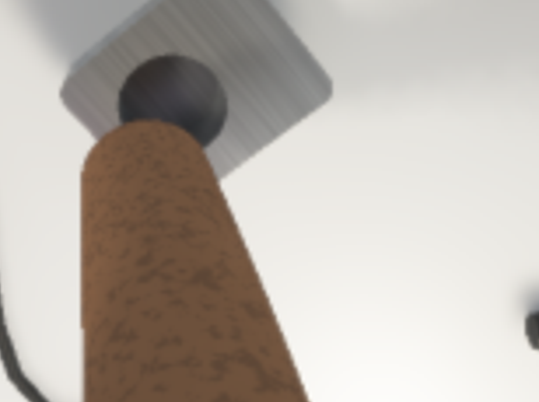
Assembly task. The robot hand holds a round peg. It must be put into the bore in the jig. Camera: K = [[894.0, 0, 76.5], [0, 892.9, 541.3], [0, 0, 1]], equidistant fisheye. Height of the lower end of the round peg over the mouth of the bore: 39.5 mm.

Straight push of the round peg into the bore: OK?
Not yet. Tilt the round peg's back end 3 deg left and 2 deg up in the image, pivoting on its tip. Move the round peg 6 mm right and 6 mm up in the image. Then slide it straight in.
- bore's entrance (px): (172, 107)
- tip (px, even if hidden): (145, 179)
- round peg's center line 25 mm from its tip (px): (157, 229)
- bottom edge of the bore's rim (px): (170, 158)
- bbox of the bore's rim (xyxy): [117, 54, 227, 158]
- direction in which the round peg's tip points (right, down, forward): [0.00, -0.66, 0.75]
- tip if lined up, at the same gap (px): (181, 149)
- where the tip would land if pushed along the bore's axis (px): (143, 131)
